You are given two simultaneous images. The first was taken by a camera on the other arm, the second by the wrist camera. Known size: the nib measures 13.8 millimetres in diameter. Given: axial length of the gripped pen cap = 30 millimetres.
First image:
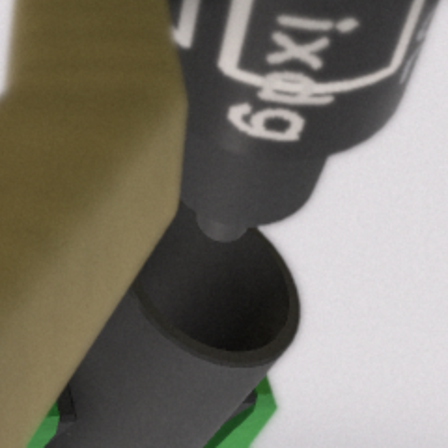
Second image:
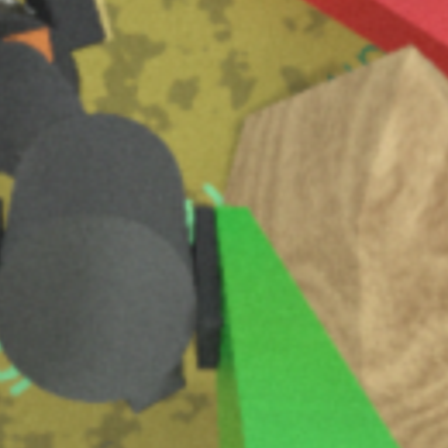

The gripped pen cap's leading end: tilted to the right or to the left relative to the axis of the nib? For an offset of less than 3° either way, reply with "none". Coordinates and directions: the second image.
right
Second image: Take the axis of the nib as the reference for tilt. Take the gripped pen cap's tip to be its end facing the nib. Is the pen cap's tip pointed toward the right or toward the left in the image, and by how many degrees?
Toward the right, 18.7°
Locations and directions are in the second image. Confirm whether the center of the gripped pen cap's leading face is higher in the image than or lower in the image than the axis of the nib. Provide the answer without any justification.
lower
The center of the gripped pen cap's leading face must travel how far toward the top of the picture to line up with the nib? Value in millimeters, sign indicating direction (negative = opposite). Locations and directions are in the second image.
1
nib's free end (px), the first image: (222, 219)
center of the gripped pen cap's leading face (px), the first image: (211, 274)
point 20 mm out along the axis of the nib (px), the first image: (191, 337)
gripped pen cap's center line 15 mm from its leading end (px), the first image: (144, 363)
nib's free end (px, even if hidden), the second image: (57, 153)
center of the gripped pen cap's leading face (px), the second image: (98, 195)
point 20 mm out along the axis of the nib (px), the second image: (115, 216)
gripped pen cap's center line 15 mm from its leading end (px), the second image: (96, 249)
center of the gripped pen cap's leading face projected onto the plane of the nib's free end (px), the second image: (67, 162)
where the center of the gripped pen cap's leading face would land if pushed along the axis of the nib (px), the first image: (230, 205)
